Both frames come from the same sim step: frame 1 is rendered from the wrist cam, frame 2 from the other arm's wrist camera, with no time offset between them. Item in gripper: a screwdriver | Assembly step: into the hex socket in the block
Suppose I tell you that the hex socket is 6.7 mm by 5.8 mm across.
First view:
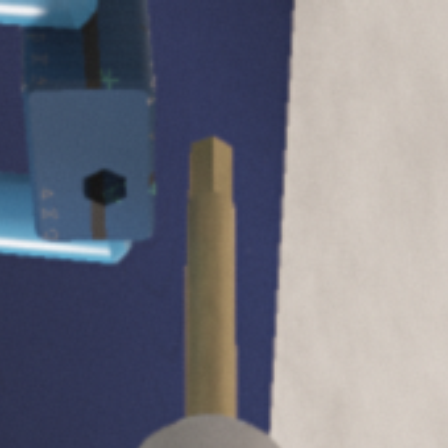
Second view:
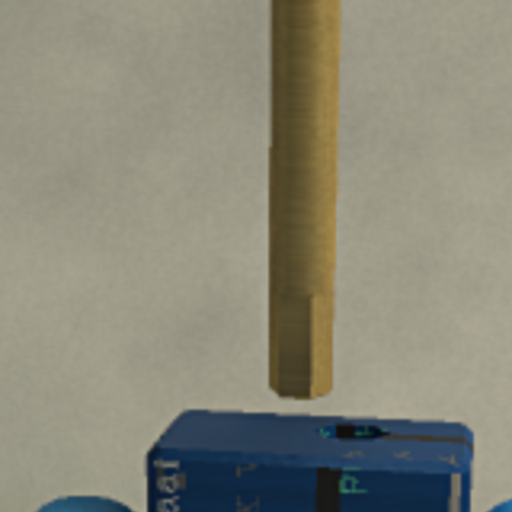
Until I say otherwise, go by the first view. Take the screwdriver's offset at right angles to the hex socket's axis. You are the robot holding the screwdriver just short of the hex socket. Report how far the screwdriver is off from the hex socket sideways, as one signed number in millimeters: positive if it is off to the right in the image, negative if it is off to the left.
+15 mm
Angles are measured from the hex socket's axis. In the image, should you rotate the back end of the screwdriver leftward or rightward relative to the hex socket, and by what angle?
Rightward, 4°
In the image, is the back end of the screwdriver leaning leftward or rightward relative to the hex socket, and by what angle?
Leftward, 4°
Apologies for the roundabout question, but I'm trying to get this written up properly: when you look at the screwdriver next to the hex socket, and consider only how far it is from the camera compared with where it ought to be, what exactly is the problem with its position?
It's too close to the camera
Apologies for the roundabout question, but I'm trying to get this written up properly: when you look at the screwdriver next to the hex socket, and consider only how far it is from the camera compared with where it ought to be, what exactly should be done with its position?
Move it farther from the camera
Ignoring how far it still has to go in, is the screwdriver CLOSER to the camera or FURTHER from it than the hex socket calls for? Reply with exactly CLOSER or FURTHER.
CLOSER
